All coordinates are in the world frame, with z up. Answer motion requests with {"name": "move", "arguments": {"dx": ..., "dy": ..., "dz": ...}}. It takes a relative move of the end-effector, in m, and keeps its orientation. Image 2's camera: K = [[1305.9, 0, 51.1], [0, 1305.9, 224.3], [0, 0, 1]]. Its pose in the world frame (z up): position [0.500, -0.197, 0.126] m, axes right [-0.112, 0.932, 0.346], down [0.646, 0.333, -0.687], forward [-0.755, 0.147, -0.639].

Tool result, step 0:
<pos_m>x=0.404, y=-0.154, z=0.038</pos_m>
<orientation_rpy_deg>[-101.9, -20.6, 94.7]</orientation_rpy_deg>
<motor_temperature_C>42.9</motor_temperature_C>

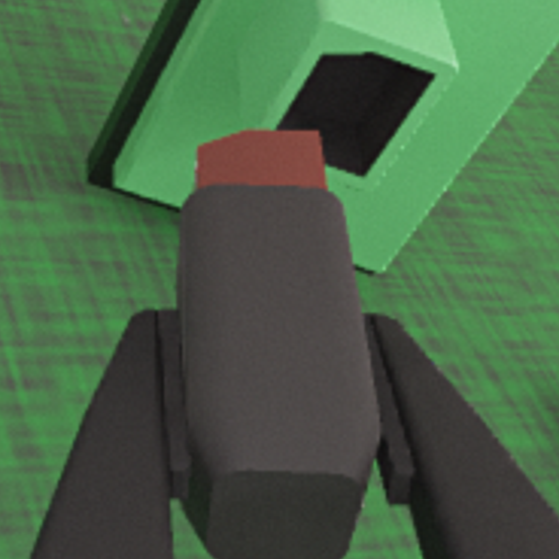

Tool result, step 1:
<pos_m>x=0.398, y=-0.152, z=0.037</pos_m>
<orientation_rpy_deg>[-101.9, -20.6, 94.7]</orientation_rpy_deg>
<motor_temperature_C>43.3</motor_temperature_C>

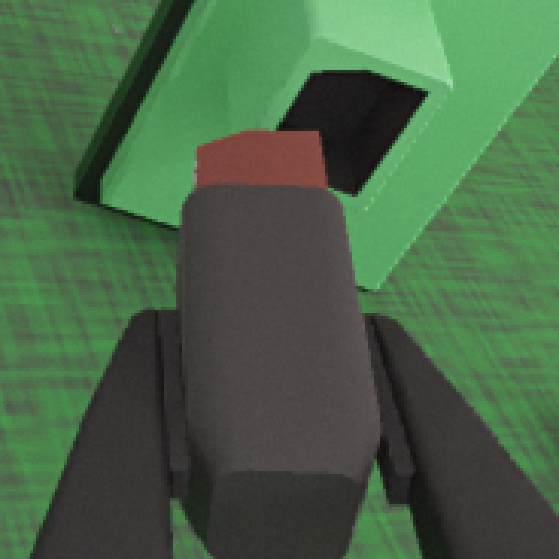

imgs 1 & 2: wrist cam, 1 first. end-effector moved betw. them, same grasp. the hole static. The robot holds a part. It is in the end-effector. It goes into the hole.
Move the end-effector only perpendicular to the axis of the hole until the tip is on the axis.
{"name": "move", "arguments": {"dx": 0.000, "dy": 0.008, "dz": 0.008}}
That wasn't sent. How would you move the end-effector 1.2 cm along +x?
{"name": "move", "arguments": {"dx": 0.012, "dy": 0.000, "dz": 0.000}}
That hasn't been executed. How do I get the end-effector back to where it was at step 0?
{"name": "move", "arguments": {"dx": 0.006, "dy": -0.002, "dz": 0.001}}
